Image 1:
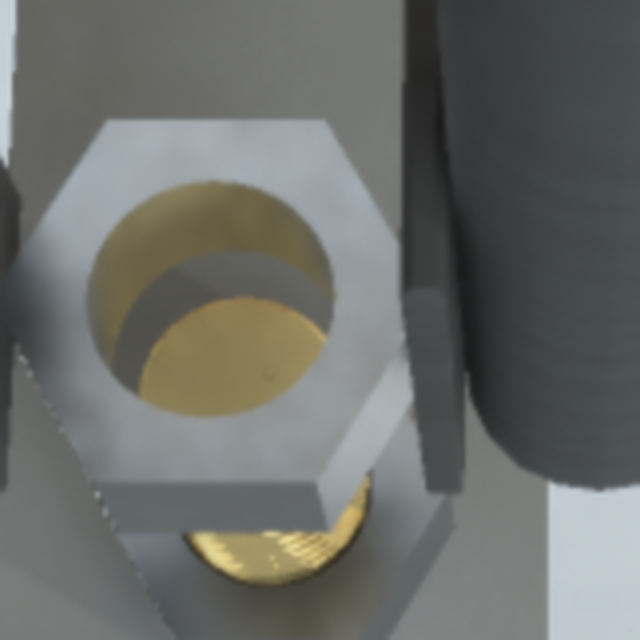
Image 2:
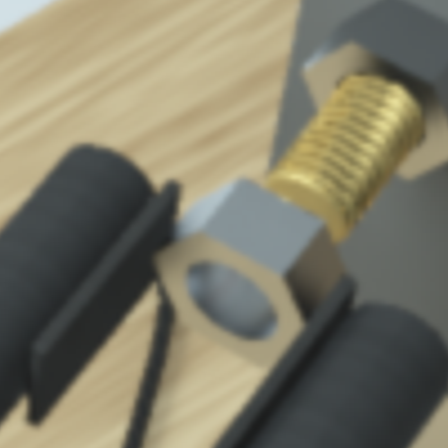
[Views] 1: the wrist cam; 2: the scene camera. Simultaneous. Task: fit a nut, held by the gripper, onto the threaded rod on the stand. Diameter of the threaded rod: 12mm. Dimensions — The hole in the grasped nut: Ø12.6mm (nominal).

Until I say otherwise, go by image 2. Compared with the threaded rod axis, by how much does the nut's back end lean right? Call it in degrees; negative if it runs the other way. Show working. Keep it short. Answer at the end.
Leading end at (274, 245)
10 mm back along its center line: (232, 300)
If it were straight, that would be at (232, 300)
The difference has a component of 0.0 px right
At about 8.63 px/mm, that's 0.0 / 8.63 = 0.0 mm
Its back end leans asin(0.0 / 10) = 0° that way
So: 0

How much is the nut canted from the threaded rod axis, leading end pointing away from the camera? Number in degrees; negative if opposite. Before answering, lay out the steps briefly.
If it were straight, the nut would be seen about 56° from end-on
It's seen about 56° from end-on
Its back end leans 56 - 56 = 0°
So: 0
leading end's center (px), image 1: (230, 361)
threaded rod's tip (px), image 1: (241, 394)
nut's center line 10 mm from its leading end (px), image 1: (210, 299)
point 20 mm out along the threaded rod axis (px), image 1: (202, 271)
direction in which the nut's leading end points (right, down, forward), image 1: [0.00, 0.28, 0.96]
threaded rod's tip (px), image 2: (302, 211)
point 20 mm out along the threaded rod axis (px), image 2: (217, 320)
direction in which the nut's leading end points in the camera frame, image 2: [0.62, -0.61, 0.50]
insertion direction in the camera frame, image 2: [0.62, -0.61, 0.50]
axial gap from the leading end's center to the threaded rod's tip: 6.5 mm
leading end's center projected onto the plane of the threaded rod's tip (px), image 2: (302, 210)
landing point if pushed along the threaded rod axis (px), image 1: (242, 398)

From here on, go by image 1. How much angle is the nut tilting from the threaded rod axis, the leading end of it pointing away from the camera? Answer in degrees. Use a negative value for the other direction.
0

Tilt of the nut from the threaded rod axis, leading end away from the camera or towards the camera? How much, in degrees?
0°
